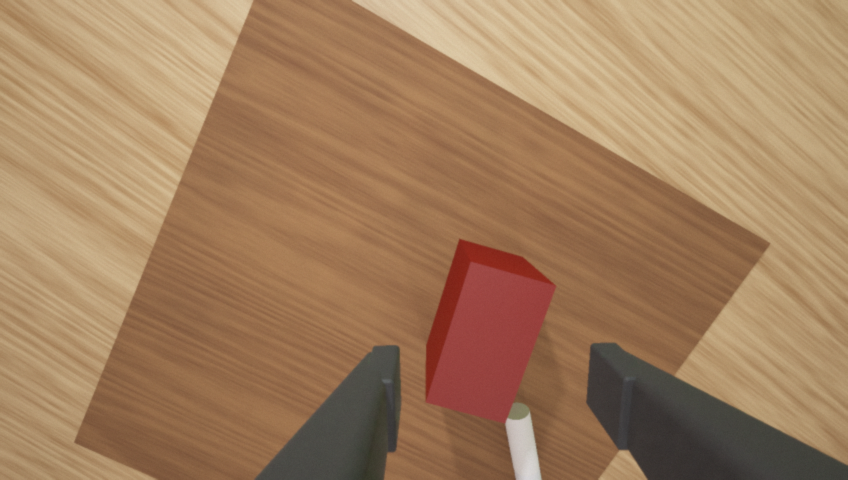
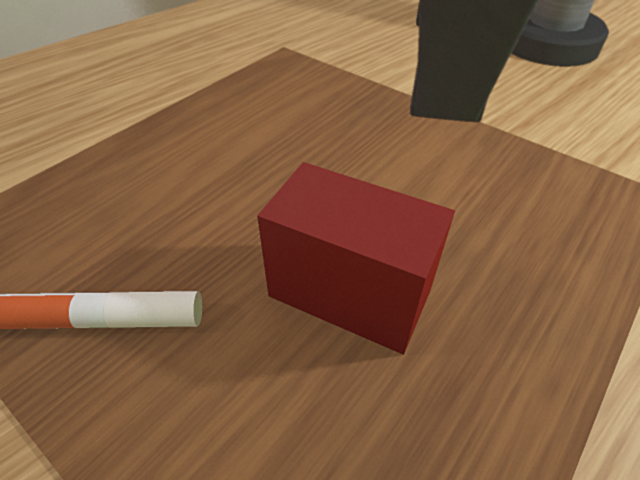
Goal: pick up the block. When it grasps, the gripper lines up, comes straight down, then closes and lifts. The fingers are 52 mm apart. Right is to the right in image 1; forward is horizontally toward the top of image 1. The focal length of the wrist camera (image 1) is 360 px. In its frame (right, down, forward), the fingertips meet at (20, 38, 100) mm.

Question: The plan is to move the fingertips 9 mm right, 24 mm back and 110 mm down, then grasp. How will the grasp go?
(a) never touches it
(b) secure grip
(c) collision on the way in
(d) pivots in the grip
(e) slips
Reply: b
